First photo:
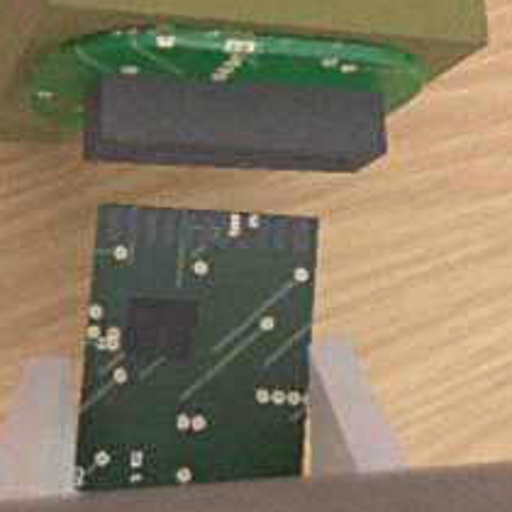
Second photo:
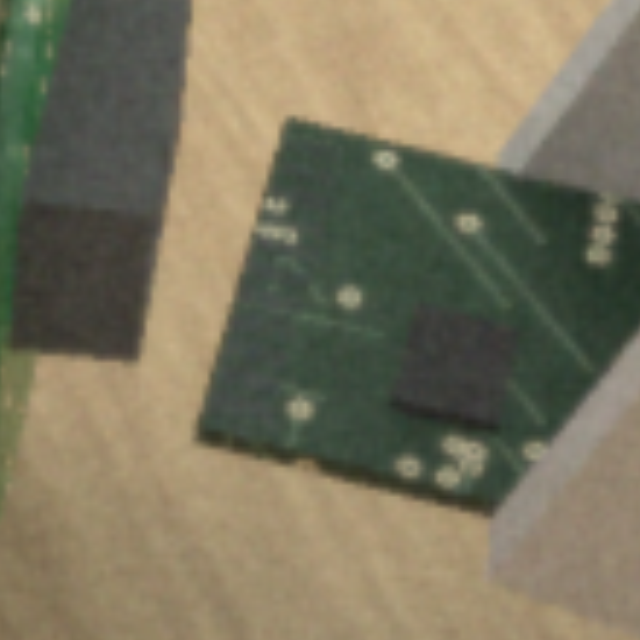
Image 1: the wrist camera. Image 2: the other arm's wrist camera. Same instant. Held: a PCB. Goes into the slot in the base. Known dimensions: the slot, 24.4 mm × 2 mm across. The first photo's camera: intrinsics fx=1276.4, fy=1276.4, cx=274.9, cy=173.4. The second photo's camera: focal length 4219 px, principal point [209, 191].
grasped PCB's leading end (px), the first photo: [209, 210]
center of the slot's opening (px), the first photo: [237, 157]
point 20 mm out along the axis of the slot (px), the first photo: [246, 345]
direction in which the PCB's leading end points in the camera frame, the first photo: [0.07, -0.98, 0.17]
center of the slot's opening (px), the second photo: [167, 167]
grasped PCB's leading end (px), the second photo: [240, 273]
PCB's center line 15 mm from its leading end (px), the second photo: [499, 338]
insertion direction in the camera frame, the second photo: [-0.99, -0.10, 0.02]
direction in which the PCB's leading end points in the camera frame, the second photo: [-0.97, -0.24, 0.06]
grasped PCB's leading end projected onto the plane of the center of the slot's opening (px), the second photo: [158, 265]
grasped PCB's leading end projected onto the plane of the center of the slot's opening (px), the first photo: [207, 169]

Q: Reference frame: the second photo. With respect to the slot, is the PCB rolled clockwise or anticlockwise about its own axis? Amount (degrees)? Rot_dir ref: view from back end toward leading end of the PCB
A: 23° anticlockwise

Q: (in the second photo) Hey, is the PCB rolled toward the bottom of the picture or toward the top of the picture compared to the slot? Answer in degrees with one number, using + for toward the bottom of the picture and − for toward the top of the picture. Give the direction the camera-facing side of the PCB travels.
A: 23

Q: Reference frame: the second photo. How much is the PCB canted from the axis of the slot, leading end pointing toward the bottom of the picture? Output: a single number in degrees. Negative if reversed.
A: -8

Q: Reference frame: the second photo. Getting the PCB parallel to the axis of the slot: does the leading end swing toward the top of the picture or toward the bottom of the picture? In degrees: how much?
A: 8° down

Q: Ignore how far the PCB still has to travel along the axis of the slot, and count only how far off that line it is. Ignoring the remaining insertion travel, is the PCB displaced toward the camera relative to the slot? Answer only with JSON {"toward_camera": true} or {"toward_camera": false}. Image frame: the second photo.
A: {"toward_camera": false}

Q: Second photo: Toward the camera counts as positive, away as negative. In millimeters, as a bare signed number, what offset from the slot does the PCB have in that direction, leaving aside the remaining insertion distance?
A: -1

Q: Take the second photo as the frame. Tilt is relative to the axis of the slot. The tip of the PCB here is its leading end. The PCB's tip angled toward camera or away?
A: away

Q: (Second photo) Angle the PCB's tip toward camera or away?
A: toward

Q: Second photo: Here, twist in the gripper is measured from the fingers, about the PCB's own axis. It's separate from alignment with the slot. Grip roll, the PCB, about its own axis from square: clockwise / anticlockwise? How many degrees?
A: 5° anticlockwise

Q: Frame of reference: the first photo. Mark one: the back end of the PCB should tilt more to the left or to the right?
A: right

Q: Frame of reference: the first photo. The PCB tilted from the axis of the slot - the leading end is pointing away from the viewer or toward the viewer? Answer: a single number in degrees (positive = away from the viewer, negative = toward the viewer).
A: -4

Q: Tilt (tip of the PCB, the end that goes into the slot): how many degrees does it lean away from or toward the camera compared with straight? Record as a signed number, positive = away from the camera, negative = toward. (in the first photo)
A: -4°
